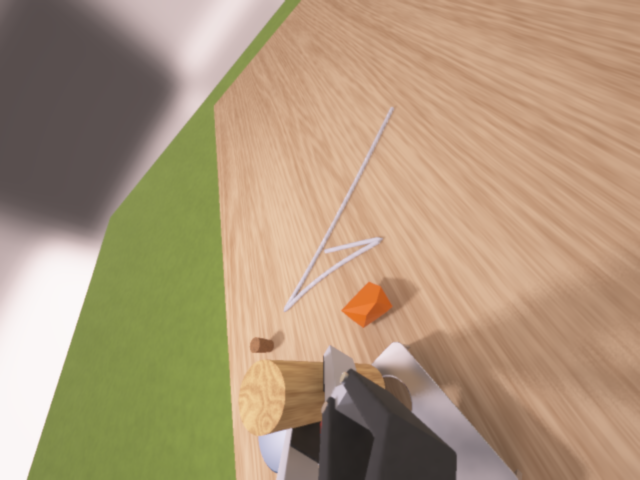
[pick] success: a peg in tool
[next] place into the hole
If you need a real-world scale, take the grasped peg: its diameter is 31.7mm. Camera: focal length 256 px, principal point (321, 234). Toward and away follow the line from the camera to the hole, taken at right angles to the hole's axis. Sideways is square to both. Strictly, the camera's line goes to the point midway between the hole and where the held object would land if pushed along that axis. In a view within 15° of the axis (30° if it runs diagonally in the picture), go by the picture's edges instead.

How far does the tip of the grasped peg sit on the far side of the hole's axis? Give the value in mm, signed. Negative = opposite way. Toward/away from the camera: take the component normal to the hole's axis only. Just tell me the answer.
12

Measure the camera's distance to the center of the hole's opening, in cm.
25.4 cm

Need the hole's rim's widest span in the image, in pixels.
51 px

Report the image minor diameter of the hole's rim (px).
38 px

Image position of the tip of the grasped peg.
(366, 384)

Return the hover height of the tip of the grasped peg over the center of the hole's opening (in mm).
12 mm

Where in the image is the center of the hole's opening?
(390, 400)

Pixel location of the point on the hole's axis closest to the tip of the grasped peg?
(384, 401)

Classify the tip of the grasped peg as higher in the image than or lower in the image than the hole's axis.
Higher

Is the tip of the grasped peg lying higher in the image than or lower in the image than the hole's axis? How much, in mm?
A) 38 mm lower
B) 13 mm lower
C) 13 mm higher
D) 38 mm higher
C

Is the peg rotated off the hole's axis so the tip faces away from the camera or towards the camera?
Away

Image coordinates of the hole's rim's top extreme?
(384, 376)

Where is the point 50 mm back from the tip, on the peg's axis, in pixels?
(334, 388)

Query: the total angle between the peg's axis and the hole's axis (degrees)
2°
